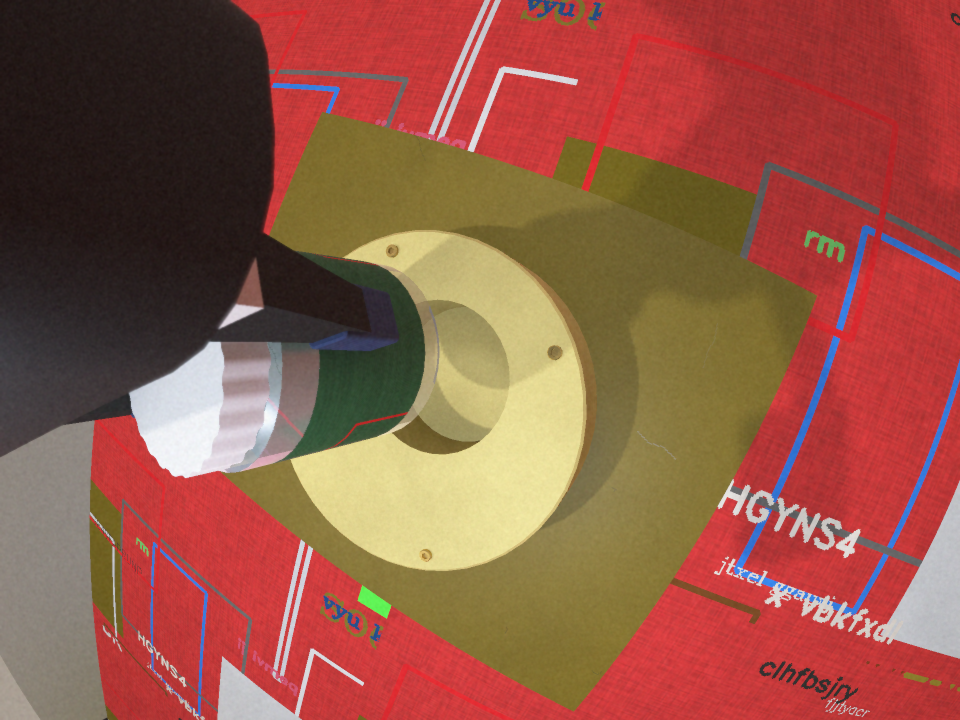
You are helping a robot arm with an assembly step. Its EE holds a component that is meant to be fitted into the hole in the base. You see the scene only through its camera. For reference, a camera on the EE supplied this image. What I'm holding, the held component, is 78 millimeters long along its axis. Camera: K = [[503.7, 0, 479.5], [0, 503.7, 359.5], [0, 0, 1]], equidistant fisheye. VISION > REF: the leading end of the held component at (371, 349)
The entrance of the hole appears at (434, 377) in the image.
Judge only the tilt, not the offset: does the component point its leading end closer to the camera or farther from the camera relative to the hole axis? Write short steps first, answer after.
Leading end at (371, 349)
50 mm back along its center line: (253, 355)
If it were straight, that would be at (271, 348)
The difference has a component of 19.5 px farther from the camera
At about 2.6 px/mm, that's 19.5 / 2.6 = 7.5 mm
Its rear end leans asin(7.5 / 50) = 9° that way, so its leading end points closer to the camera
So: Closer
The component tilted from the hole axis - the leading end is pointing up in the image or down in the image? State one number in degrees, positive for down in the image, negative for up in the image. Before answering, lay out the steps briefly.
Leading end at (371, 349)
50 mm back along its center line: (253, 355)
If it were straight, that would be at (271, 348)
The difference has a component of 5.9 px down in the image
At about 3.76 px/mm, that's 5.9 / 3.76 = 1.6 mm
Its rear end leans asin(1.6 / 50) = 2° that way, so its leading end points up in the image
So: -2
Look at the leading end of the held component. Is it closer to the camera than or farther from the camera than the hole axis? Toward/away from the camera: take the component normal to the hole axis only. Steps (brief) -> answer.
Leading end at (371, 349), hole at (434, 377)
Gap along the axis ≈ 27.3 mm
Pushed straight in, it lands at (408, 350)
Its miss has a component of 25.2 px farther from the camera
Scale that way ≈ 2.3 px/mm
Offset = 25.2 / 2.3 = 11.0 mm
So: Farther
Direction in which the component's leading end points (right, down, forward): [0.48, -0.05, 0.88]
